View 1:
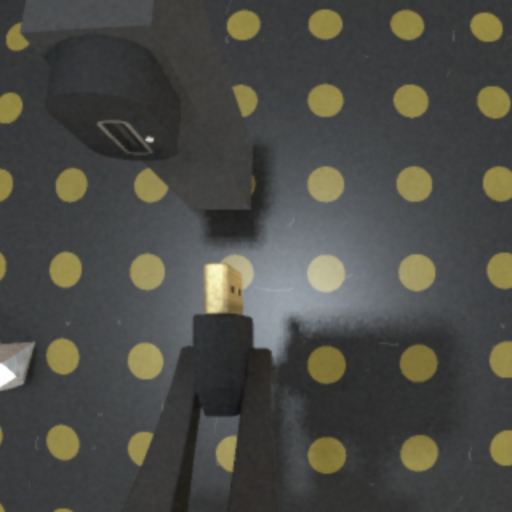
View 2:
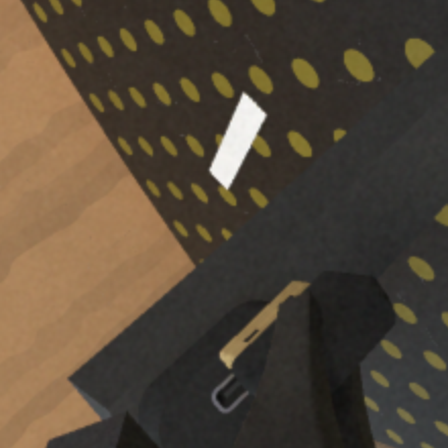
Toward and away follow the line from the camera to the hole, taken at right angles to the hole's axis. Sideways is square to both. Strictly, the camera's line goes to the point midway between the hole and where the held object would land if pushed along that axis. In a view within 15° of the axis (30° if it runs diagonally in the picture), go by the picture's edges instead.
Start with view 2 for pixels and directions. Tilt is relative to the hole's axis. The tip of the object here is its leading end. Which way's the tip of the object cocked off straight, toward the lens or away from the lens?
Away
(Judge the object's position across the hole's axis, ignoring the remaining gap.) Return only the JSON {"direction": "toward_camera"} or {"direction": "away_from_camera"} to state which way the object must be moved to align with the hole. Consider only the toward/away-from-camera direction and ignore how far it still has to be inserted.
{"direction": "away_from_camera"}
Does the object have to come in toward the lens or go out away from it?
out
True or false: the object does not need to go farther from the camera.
False
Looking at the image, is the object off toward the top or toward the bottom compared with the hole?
It's off toward the top of the image.
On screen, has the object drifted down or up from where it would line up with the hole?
Up
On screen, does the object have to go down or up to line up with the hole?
Down
